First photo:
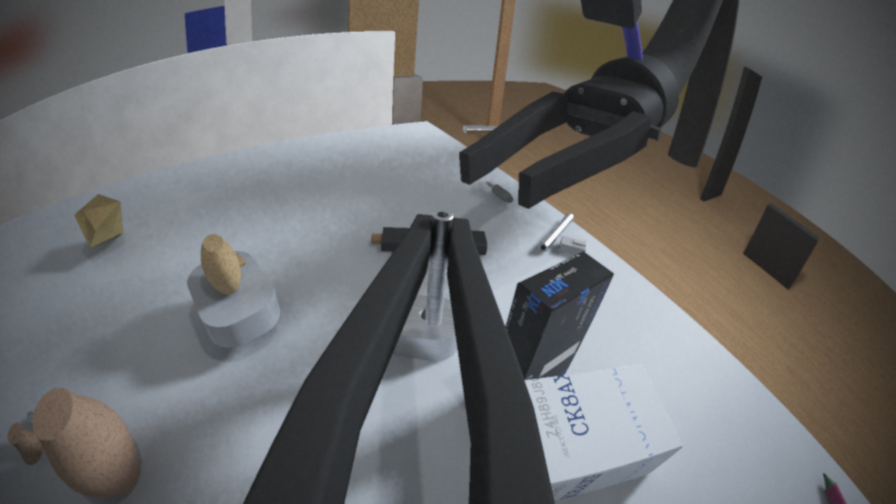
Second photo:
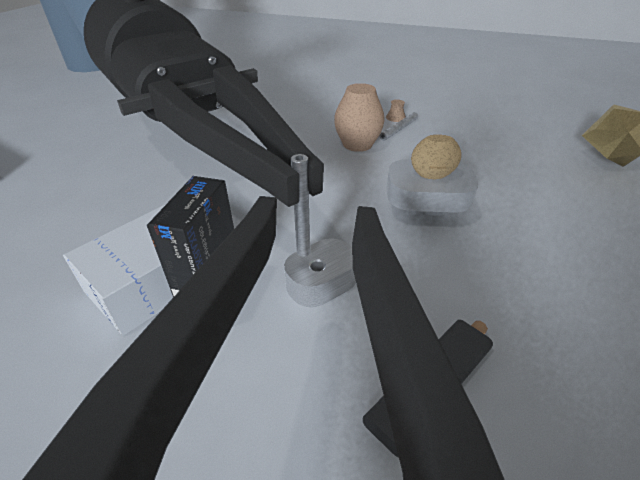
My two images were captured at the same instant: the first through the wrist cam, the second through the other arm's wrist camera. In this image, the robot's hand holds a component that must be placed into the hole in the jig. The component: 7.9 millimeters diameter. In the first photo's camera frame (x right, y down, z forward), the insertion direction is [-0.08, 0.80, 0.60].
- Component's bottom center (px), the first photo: (433, 320)
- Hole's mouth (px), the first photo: (428, 314)
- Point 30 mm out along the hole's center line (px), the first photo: (432, 269)
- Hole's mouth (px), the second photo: (317, 265)
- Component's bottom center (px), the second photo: (303, 251)
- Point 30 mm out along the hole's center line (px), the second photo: (316, 223)
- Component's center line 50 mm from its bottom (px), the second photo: (300, 175)
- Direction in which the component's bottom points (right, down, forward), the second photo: [0.01, 0.76, 0.65]
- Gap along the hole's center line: 5.5 mm
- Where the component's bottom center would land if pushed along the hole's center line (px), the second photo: (303, 258)
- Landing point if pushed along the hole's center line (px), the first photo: (432, 327)
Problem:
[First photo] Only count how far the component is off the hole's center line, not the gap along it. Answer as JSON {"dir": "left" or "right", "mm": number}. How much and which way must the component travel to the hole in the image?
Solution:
{"dir": "left", "mm": 2.5}
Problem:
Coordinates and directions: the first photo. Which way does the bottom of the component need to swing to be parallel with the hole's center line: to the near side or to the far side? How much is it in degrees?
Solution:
0°
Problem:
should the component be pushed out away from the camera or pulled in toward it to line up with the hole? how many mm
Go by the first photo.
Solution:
pushed out away from the camera, 9.2 mm
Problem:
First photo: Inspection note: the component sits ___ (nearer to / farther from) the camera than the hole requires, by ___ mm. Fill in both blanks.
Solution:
Nearer to, 9.2 mm
